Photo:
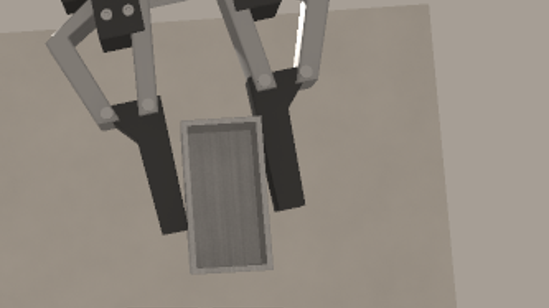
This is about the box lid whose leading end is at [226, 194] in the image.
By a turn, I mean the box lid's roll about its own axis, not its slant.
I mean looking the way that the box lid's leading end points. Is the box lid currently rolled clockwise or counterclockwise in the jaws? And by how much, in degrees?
counterclockwise, 8.3°
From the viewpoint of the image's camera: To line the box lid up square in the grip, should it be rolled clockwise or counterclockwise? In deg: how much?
counterclockwise, 8.3°
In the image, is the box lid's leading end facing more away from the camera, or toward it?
toward
